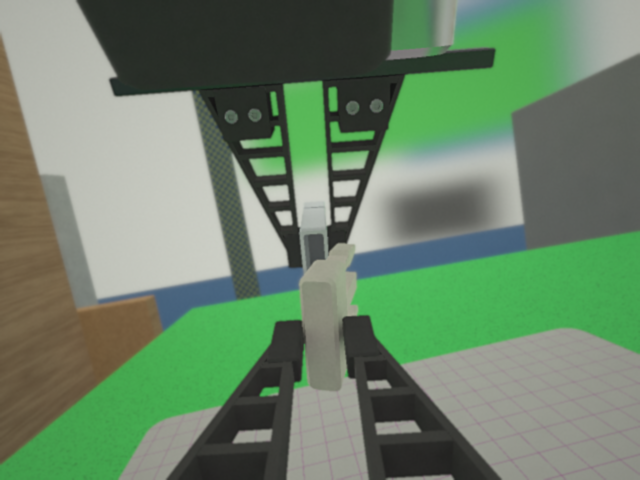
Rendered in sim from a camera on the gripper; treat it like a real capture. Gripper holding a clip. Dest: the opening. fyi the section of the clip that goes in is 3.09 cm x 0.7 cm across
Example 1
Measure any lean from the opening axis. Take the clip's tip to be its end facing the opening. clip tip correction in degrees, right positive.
-14
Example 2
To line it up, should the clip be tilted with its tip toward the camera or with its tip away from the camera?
Tilt it 7° with its tip toward the camera.
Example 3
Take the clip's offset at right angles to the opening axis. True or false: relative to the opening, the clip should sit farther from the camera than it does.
False
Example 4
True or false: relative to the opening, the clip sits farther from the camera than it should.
True
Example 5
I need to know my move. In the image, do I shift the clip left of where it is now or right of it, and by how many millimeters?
Left of it, 11.7 mm
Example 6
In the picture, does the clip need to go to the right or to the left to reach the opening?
It needs to go to the left.
